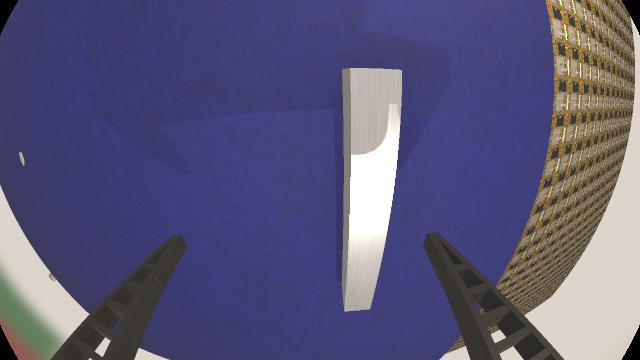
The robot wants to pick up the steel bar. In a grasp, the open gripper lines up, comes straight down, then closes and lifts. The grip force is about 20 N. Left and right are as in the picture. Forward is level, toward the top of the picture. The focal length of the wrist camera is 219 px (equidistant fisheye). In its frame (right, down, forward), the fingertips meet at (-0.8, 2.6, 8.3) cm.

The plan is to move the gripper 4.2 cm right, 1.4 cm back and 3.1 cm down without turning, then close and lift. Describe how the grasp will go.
It's held firmly, and lifts cleanly.

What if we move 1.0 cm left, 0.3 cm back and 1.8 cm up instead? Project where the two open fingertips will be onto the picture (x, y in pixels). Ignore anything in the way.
(154, 270) and (414, 280)

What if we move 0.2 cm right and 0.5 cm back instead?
(192, 249) and (425, 247)

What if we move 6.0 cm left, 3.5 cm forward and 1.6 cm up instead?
(65, 190) and (254, 190)

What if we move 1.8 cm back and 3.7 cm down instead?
(221, 221) and (393, 219)

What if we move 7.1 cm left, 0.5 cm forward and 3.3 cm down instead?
(127, 192) and (267, 191)

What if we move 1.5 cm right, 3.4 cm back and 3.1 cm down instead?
(245, 249) and (412, 244)

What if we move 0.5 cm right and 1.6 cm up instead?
(178, 269) and (450, 266)
